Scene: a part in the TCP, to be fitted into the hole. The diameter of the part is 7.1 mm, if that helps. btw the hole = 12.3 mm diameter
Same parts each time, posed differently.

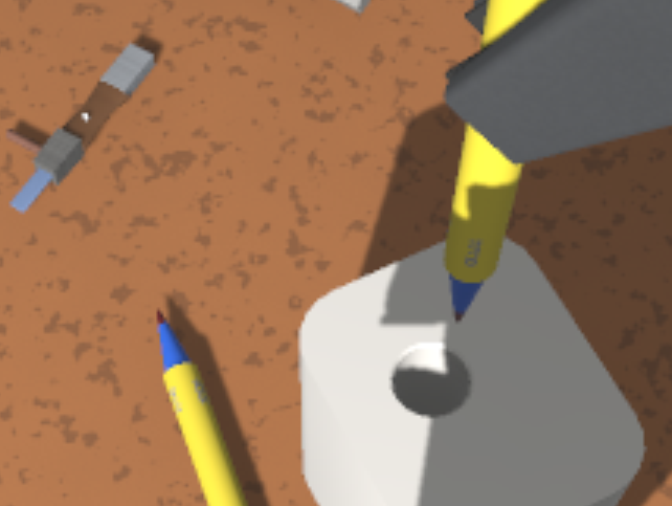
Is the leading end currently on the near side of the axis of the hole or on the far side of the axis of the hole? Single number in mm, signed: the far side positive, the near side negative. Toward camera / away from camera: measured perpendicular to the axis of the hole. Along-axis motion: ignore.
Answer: -0.4
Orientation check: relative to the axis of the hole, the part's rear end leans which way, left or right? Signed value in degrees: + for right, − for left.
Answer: 0.0
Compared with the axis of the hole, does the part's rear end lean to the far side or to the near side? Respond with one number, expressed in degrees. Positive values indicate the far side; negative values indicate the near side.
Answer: 0.0
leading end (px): (457, 320)

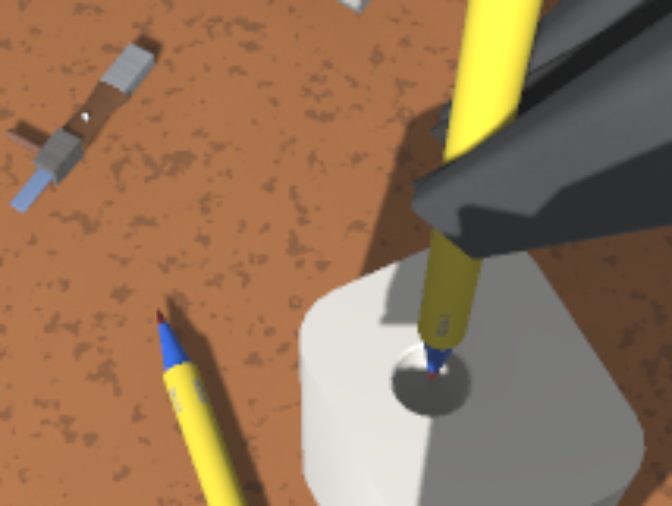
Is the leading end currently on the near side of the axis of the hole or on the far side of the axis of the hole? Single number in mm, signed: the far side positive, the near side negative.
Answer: 0.0
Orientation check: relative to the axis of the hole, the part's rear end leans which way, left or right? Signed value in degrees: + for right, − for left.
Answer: 0.0
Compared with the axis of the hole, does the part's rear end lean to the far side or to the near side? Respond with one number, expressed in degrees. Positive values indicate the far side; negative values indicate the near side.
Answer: 0.0
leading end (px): (432, 378)

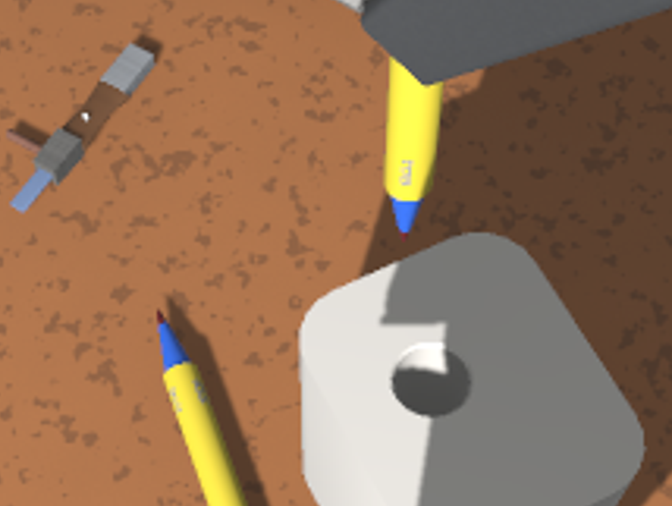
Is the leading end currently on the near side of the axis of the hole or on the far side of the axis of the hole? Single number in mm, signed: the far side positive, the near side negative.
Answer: 19.4
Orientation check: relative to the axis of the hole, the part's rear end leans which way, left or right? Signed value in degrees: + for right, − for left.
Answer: -1.2
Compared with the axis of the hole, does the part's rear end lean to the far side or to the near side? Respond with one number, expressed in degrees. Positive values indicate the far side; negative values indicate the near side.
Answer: -1.4
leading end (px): (403, 240)

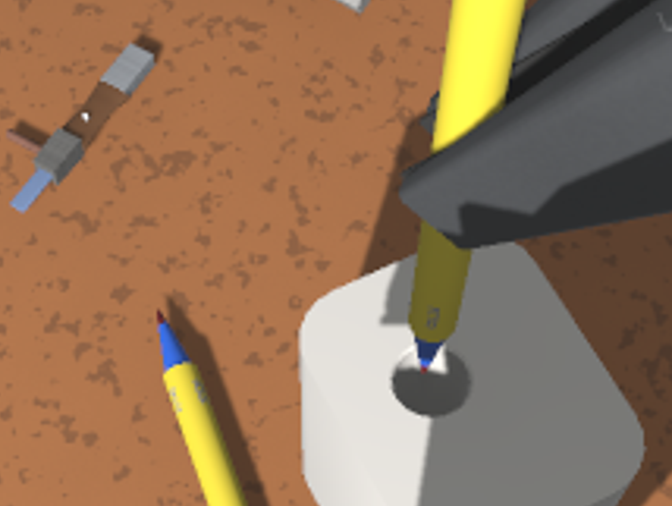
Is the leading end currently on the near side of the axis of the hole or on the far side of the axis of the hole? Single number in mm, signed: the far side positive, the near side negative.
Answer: 0.6
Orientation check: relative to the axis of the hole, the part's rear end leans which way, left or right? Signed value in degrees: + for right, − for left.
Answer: 0.0
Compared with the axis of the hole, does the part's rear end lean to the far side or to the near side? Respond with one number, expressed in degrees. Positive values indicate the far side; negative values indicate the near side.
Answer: 0.1
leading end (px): (423, 371)

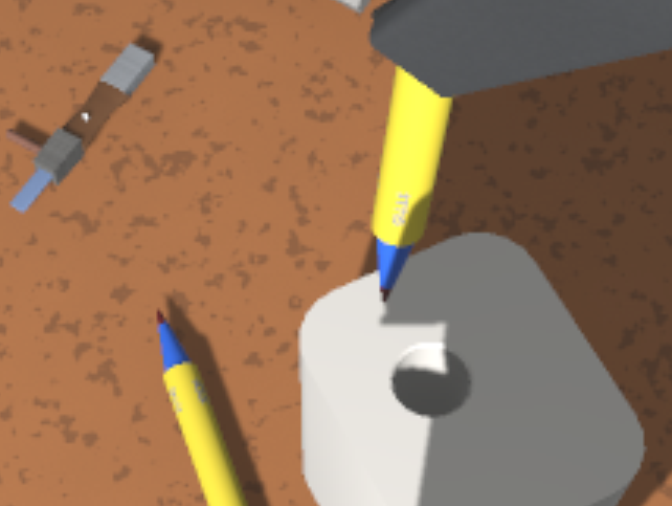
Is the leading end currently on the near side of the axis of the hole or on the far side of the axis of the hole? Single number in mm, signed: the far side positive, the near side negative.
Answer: 1.5
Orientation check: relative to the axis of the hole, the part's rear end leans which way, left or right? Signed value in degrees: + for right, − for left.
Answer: 2.9
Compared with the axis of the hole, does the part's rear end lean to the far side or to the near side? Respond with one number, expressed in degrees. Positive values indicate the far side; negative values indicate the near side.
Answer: 8.4
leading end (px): (383, 300)

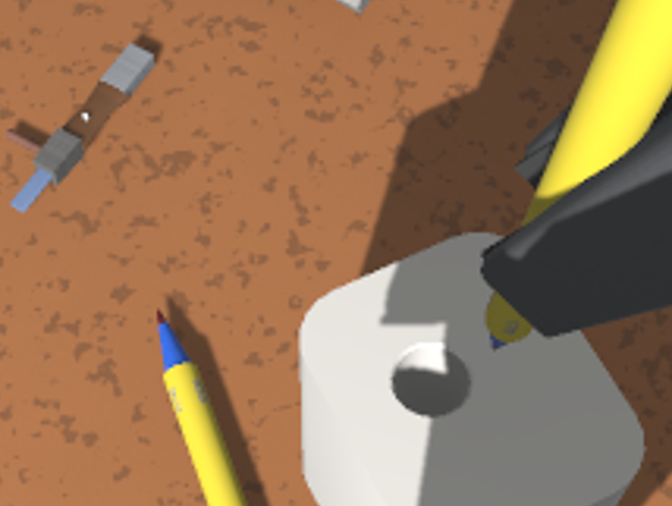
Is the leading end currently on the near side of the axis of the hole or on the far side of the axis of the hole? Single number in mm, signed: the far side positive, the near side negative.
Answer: 3.8
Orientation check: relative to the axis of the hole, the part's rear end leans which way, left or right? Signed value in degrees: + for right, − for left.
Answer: 2.9
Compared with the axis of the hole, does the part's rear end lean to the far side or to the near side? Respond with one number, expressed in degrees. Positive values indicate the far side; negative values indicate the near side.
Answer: -13.2
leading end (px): (494, 348)

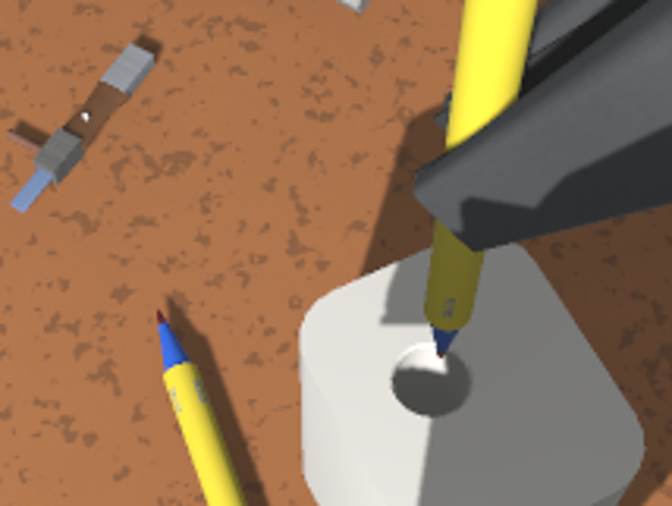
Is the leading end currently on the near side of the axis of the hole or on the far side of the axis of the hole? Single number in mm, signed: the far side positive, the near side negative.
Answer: 4.1
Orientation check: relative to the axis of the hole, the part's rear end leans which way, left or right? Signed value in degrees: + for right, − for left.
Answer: -0.7
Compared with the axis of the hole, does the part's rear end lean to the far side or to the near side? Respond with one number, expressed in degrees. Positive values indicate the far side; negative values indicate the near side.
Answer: -2.4
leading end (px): (440, 357)

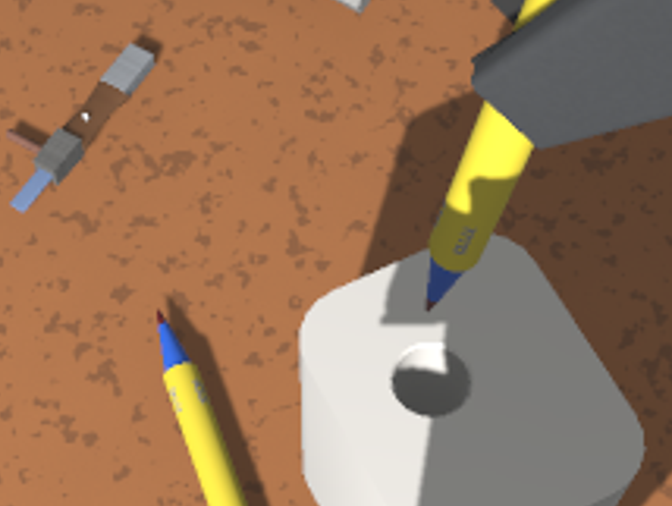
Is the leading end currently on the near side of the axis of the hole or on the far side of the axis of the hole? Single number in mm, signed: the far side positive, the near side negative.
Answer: 0.3
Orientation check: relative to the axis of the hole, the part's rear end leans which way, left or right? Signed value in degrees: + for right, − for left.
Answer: 8.2
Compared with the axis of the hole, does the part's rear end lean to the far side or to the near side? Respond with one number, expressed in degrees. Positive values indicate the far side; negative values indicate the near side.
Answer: 2.0
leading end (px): (427, 310)
